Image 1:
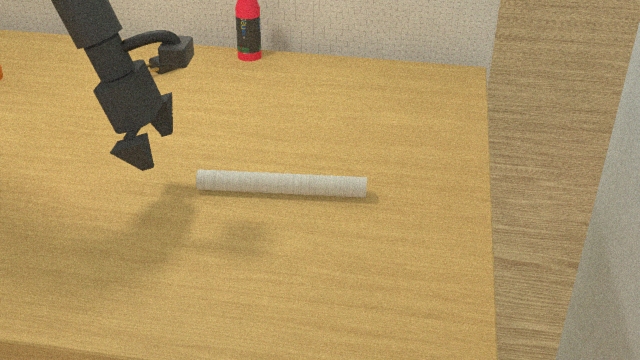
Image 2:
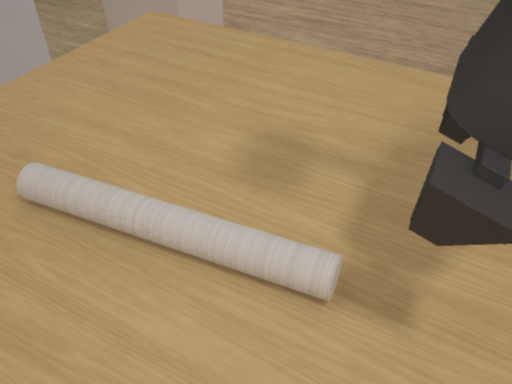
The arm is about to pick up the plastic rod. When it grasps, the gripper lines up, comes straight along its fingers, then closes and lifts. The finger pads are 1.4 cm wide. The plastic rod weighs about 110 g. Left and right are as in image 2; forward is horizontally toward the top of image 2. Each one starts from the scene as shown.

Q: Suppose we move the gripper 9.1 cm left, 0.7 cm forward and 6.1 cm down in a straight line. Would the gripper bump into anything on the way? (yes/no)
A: no

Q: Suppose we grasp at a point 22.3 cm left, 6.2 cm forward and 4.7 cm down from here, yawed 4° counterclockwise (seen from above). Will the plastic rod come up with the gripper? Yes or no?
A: No

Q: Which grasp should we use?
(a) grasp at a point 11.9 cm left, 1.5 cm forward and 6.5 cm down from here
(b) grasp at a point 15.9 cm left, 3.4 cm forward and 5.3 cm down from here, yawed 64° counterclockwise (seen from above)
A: (a)

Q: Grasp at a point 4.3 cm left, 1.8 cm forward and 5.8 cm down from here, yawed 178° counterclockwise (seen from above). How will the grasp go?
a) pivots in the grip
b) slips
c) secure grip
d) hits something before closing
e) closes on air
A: d

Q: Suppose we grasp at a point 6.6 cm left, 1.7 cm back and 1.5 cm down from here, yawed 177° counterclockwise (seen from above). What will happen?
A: The fingers miss it, and close on air.

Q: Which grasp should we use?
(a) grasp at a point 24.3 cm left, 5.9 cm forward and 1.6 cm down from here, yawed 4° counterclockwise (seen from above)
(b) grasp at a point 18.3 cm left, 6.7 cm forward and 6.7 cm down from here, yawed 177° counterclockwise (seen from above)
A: (b)

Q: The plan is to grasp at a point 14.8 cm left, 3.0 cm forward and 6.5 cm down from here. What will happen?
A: It's held firmly, and lifts cleanly.

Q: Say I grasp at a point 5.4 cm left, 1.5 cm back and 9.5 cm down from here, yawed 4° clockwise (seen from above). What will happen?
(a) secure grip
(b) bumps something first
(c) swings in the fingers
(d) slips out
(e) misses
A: b
